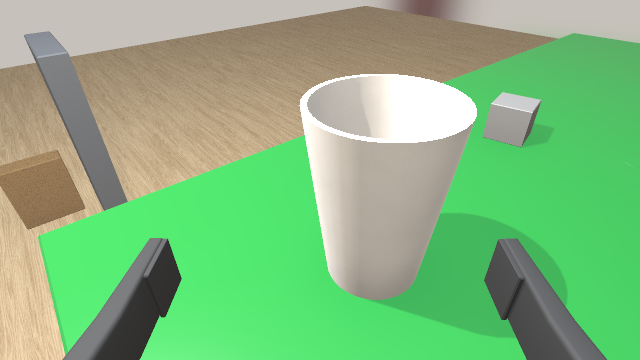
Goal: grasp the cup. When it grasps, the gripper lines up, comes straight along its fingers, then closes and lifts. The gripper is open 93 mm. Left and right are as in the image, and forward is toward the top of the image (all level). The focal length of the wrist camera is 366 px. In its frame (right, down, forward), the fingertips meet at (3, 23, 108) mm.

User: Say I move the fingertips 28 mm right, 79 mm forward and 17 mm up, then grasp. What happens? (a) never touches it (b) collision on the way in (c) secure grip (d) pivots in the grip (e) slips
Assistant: c
